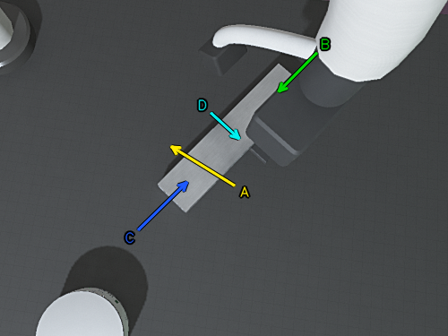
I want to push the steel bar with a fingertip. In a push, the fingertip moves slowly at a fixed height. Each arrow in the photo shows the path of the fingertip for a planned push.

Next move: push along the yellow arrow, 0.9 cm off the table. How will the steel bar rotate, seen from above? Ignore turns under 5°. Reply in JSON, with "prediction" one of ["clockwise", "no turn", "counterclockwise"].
{"prediction": "clockwise"}
